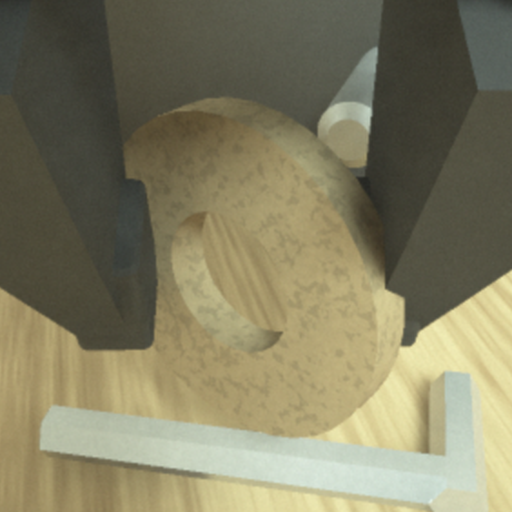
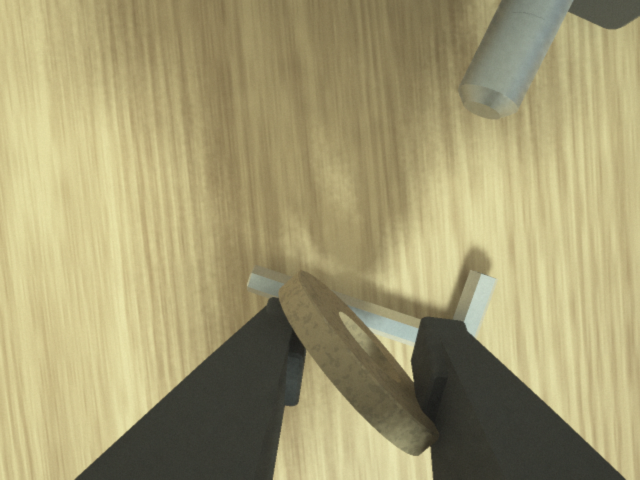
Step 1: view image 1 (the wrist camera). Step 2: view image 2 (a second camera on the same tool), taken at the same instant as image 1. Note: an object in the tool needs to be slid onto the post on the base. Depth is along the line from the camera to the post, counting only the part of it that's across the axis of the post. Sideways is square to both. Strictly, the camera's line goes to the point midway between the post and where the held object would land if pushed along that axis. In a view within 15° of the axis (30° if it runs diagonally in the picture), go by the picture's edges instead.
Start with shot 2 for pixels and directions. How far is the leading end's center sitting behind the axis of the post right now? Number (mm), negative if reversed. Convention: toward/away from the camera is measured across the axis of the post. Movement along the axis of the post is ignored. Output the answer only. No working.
-4.1
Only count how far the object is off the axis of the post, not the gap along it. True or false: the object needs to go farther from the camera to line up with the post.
True
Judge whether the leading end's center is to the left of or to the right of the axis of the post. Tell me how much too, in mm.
Right, 0.8 mm
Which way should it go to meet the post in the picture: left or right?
Left
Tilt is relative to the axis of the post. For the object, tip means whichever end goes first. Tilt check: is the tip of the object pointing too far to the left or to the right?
right
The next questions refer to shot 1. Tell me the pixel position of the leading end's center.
(256, 264)
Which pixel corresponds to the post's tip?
(348, 140)
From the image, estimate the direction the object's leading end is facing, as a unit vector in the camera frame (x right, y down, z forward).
[0.64, -0.40, 0.66]
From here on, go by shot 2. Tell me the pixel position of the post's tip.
(481, 110)
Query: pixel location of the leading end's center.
(369, 345)
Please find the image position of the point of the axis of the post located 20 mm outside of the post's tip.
(429, 215)
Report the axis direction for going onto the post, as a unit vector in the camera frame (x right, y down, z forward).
[0.43, -0.90, -0.09]
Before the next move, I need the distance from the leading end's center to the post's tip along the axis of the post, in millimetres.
44.9 mm
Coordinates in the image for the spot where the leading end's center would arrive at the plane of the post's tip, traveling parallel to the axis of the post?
(489, 104)
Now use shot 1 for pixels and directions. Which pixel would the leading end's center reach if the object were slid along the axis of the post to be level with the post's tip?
(349, 113)
